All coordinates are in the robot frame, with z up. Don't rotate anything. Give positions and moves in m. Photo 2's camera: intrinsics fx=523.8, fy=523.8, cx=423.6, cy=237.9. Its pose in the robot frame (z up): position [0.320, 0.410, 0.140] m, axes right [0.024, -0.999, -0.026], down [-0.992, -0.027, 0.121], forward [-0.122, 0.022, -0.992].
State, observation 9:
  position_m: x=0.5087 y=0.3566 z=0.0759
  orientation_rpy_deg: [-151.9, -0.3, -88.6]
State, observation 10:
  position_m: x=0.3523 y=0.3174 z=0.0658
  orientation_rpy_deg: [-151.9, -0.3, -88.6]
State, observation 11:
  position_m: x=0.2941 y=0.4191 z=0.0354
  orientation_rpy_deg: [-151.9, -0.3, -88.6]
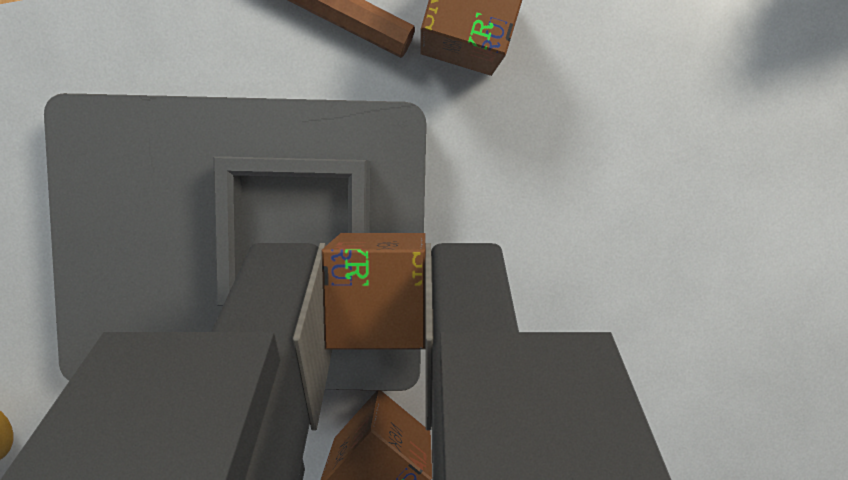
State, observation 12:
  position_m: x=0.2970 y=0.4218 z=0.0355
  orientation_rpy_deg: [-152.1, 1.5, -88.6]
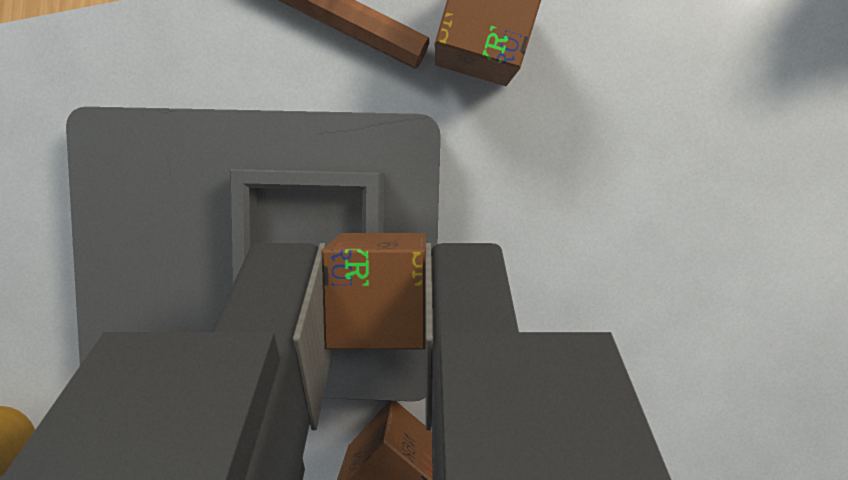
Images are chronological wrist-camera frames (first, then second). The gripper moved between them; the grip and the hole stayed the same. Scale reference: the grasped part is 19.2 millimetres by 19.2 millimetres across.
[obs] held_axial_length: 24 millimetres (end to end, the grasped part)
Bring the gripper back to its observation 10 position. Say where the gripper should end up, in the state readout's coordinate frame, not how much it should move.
x=0.3523 y=0.3174 z=0.0658
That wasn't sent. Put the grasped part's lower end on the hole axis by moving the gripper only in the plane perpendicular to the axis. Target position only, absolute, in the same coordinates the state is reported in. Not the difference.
x=0.3028 y=0.4404 z=0.0355
